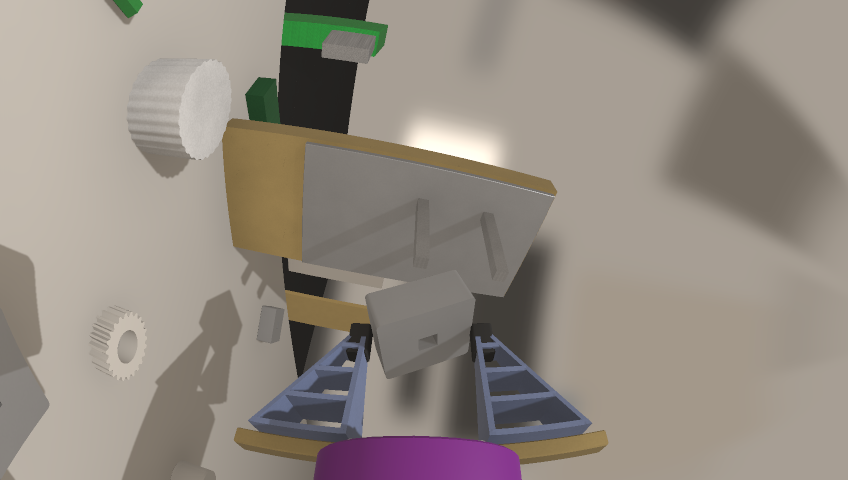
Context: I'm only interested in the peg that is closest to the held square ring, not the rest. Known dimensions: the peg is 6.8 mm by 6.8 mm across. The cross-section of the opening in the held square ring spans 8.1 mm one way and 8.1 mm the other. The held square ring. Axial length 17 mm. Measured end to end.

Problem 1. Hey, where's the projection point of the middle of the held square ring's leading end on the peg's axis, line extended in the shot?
[419, 310]
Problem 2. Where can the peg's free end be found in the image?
[421, 262]
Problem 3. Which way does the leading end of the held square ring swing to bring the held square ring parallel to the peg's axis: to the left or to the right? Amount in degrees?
22 degrees right
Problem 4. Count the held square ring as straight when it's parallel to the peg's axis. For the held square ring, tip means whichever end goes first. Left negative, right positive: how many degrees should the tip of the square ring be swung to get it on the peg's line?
22°
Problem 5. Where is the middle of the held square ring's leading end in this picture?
[413, 312]
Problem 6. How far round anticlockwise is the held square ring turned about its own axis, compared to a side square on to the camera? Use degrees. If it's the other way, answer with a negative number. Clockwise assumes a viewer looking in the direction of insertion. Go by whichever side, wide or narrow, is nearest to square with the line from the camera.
-14
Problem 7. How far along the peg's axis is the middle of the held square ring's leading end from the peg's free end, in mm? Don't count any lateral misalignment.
31 mm
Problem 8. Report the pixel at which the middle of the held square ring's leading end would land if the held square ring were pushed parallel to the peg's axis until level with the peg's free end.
[415, 264]
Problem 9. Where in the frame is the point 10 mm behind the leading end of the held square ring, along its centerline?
[421, 329]
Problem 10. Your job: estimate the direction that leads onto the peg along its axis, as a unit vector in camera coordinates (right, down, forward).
[0.01, -0.61, 0.79]
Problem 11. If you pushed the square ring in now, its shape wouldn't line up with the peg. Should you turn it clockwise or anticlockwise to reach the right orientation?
Turn it clockwise.
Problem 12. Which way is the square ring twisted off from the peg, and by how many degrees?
Counterclockwise, 14°
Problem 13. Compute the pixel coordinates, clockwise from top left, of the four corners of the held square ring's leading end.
[364, 294], [456, 268], [452, 326], [375, 349]
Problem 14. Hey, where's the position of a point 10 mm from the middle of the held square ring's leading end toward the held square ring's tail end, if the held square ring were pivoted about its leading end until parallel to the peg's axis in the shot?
[412, 330]
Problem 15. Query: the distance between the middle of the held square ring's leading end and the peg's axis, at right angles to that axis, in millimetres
3
